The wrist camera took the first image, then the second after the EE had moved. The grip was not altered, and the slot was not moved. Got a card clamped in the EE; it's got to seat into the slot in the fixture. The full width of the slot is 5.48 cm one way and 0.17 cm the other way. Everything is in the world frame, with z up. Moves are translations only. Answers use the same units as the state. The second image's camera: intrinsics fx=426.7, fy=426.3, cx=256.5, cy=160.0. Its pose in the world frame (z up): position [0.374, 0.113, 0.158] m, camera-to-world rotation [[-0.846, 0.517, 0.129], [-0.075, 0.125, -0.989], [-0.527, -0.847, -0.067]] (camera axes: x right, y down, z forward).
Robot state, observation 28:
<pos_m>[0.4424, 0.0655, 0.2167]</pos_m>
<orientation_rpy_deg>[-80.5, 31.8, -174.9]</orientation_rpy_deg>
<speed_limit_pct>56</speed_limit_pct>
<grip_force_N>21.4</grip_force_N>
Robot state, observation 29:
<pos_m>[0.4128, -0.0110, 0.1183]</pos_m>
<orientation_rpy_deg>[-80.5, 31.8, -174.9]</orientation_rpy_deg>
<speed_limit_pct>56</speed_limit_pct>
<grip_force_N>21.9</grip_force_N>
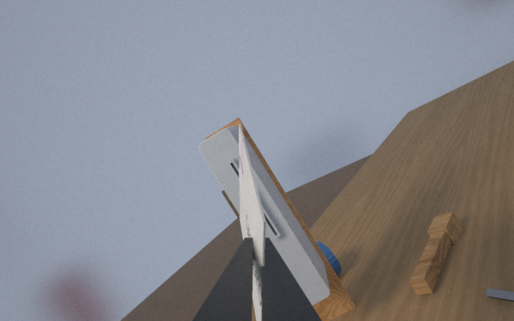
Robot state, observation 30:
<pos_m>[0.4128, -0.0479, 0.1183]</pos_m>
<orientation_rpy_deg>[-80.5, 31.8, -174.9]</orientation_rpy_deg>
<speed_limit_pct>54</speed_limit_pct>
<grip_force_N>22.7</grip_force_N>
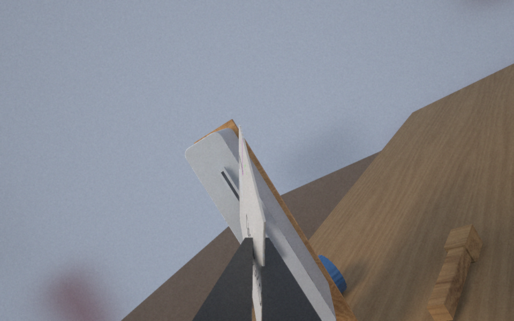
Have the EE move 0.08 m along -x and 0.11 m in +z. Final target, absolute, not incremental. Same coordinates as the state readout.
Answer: [0.3328, -0.0479, 0.2283]
